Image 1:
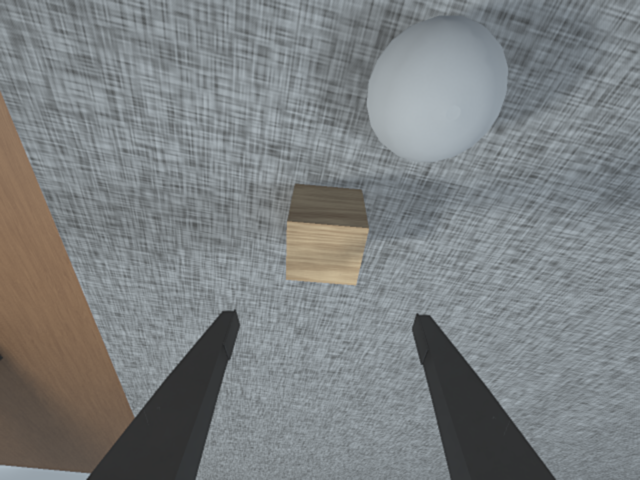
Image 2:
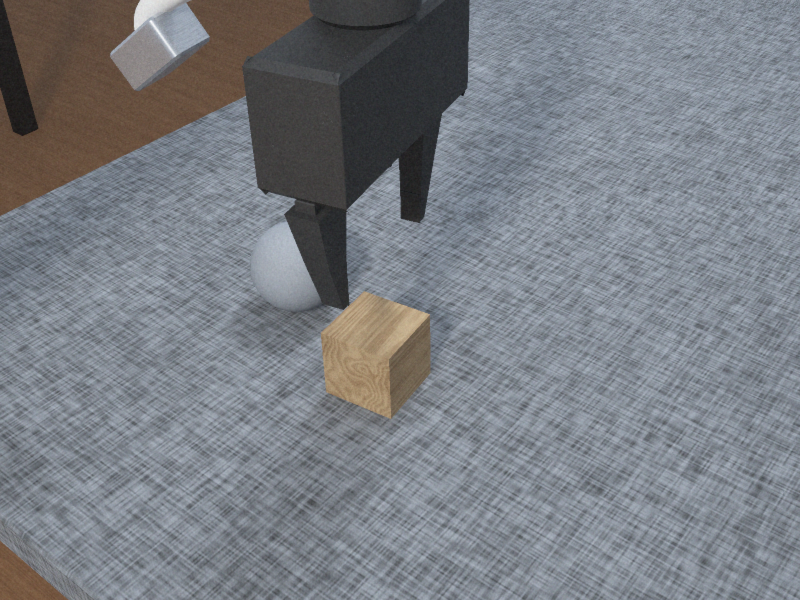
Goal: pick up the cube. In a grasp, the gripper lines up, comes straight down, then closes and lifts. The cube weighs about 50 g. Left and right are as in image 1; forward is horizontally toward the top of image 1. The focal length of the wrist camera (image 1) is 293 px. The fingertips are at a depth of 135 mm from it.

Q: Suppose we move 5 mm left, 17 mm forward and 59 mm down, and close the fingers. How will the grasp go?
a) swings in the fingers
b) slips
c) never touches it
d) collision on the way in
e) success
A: e

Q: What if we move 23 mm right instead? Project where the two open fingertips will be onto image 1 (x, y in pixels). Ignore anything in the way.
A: [286, 318] and [463, 322]

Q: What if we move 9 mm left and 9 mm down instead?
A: [224, 301] and [389, 304]

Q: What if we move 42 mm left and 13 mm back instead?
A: [159, 332] and [322, 336]

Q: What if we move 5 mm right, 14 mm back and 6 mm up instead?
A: [250, 344] and [420, 349]

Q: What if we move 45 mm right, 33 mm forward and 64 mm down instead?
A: [334, 190] and [479, 192]

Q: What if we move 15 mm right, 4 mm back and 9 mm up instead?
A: [269, 339] and [451, 343]

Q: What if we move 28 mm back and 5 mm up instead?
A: [245, 360] and [405, 364]

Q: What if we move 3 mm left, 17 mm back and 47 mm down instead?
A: [256, 273] and [386, 275]
